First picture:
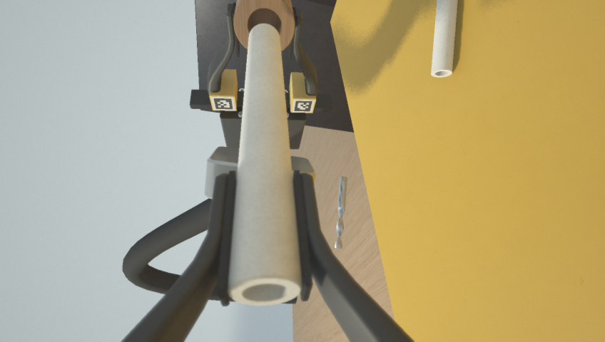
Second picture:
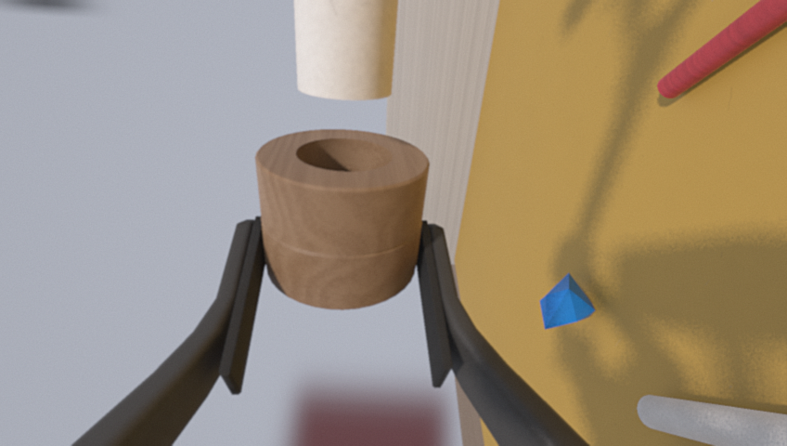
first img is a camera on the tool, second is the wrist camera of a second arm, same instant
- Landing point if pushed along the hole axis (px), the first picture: (264, 30)

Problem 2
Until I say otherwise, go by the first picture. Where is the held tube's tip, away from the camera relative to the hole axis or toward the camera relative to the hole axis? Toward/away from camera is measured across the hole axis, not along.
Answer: Away

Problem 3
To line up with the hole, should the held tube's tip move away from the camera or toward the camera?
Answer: Toward

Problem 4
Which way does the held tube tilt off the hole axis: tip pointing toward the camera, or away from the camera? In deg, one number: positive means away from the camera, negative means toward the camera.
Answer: 0.5
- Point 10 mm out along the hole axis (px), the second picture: (346, 96)
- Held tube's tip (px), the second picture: (345, 90)
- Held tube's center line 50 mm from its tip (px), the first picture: (264, 97)
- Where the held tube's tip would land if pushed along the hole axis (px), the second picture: (344, 156)
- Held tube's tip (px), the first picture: (264, 39)
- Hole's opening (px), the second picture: (345, 153)
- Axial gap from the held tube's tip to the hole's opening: 1.13 cm
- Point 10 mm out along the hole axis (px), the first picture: (264, 34)
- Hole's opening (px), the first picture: (264, 26)

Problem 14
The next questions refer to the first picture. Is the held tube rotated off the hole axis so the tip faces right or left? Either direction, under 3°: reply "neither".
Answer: neither
